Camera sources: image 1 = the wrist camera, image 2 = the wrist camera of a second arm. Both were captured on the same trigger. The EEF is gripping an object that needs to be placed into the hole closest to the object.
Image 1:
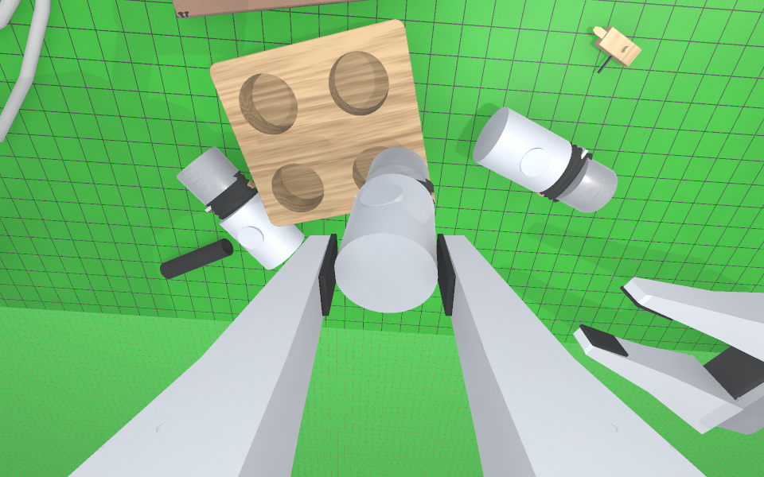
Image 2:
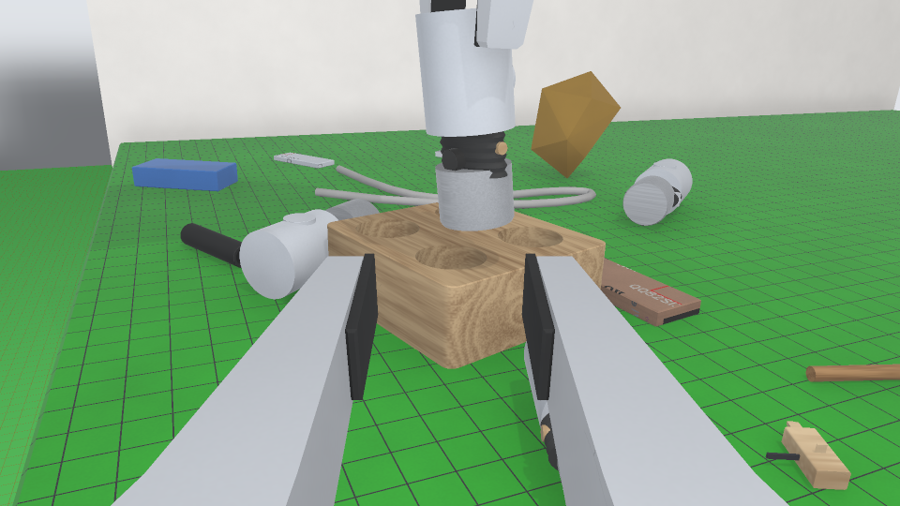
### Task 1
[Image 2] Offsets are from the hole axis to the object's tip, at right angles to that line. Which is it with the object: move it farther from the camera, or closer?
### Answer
Move it farther from the camera, 6.4 mm.

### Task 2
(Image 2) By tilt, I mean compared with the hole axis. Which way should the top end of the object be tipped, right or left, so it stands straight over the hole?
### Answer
It should be tipped right.

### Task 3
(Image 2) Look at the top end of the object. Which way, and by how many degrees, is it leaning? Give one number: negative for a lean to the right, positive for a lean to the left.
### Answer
+6°

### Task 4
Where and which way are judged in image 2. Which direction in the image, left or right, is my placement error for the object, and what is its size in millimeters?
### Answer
Right, 10.0 mm

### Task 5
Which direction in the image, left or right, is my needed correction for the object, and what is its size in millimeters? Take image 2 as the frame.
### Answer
Left, 10.0 mm
